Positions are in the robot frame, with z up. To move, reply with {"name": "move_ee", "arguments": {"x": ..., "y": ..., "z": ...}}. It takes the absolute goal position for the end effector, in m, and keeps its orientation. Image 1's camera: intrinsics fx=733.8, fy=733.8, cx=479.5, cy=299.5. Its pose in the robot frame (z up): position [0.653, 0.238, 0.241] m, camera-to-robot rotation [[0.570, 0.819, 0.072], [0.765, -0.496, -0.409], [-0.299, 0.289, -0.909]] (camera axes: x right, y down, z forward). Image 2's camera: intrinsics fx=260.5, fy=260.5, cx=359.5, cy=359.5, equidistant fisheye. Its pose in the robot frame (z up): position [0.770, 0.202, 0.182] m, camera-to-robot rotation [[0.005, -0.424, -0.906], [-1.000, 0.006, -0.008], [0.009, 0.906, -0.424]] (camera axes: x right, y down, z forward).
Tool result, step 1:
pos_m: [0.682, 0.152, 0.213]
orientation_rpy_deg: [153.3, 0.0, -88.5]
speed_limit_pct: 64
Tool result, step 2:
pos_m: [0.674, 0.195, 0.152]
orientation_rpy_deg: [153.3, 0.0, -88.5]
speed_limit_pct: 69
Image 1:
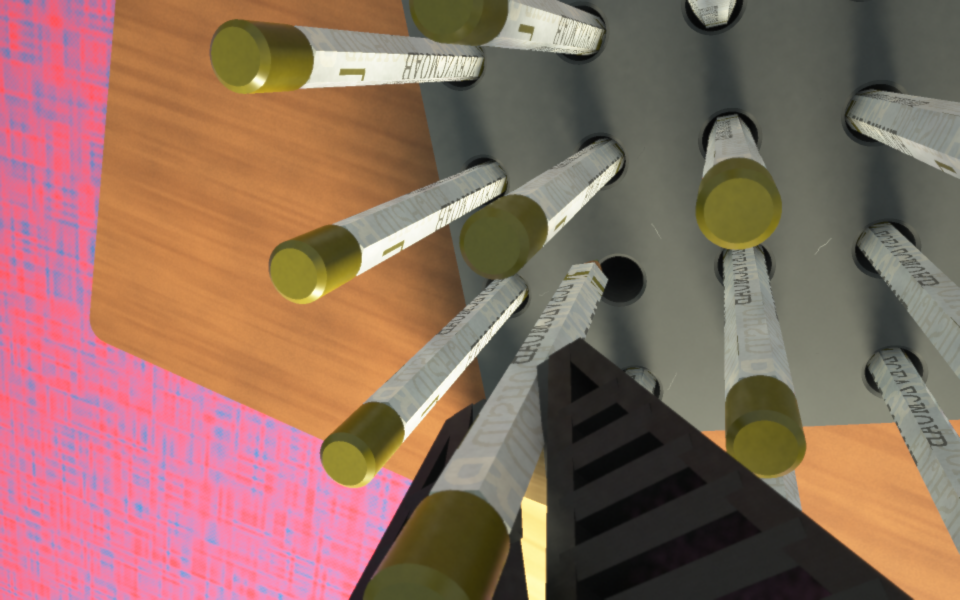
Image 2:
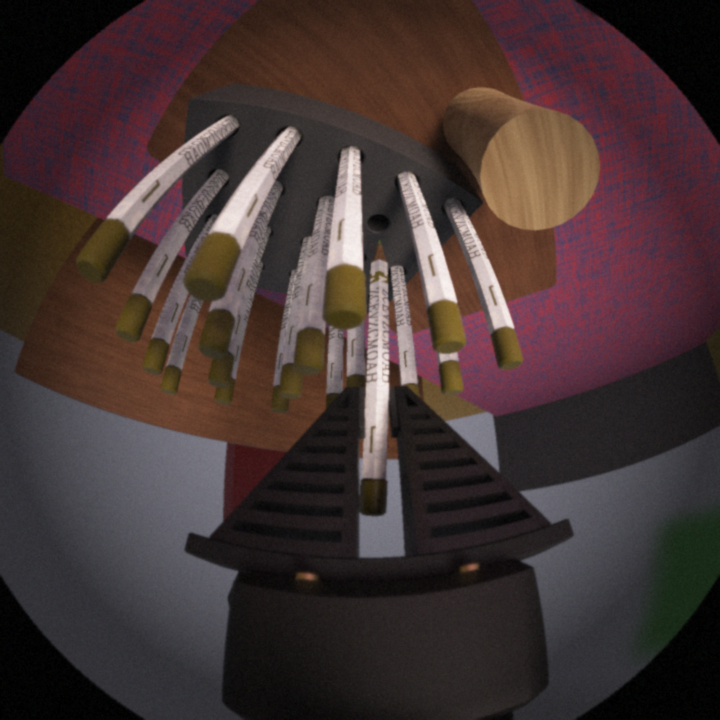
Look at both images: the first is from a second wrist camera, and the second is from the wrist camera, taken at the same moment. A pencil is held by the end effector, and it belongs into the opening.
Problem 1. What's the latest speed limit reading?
69%
